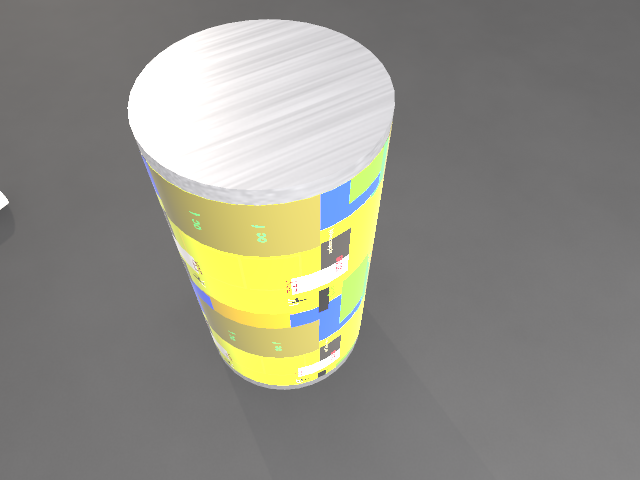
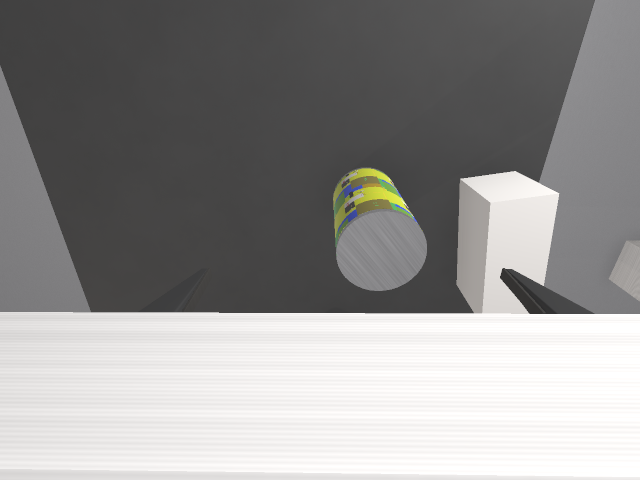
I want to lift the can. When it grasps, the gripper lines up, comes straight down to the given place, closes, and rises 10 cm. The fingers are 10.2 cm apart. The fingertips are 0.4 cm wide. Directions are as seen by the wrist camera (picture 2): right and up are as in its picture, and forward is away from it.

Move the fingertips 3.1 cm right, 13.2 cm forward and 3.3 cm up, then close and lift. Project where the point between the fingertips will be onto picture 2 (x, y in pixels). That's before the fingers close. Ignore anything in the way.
(378, 211)

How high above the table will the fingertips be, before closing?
10.3 cm

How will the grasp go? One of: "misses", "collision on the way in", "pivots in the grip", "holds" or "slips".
slips
